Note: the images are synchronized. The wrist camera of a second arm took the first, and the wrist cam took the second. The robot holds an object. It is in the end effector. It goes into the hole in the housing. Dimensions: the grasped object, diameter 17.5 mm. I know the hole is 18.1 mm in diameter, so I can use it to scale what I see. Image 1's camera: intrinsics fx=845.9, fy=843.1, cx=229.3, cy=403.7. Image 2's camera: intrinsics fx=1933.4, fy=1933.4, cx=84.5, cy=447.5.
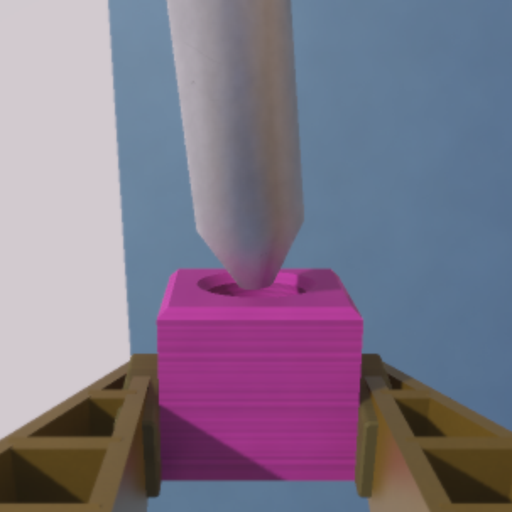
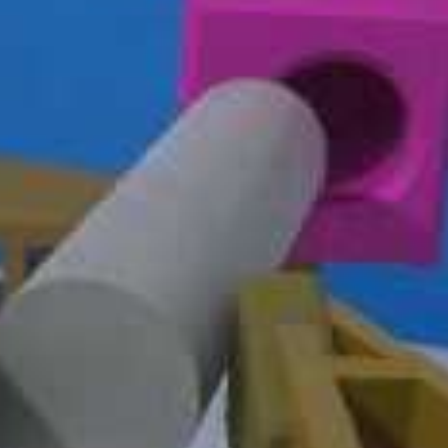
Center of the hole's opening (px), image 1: (257, 283)
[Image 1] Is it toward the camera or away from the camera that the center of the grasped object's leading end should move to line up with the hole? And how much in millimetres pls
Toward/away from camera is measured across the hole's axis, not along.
Away, 8.6 mm
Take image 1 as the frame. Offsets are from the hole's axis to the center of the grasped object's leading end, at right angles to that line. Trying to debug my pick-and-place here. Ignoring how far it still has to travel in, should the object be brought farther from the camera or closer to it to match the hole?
Farther
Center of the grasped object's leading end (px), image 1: (256, 282)
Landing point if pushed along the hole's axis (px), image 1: (255, 294)
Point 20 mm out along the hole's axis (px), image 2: (345, 198)
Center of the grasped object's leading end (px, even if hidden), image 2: (263, 136)
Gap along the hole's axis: 2.0 mm
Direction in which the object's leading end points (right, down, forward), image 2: [0.23, -0.35, 0.91]
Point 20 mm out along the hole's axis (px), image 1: (258, 167)
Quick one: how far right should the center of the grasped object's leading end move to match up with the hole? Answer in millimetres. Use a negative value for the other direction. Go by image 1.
0.2
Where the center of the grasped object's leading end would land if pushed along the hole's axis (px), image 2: (262, 131)
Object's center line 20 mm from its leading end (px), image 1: (244, 163)
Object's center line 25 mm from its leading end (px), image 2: (229, 185)
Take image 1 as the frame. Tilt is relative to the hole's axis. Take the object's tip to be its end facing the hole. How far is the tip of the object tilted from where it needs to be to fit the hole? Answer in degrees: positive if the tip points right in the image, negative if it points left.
+5.7°
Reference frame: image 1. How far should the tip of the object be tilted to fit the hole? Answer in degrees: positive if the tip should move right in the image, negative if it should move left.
-5.7°
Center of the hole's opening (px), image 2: (335, 138)
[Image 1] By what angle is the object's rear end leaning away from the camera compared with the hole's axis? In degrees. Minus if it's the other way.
-10.1
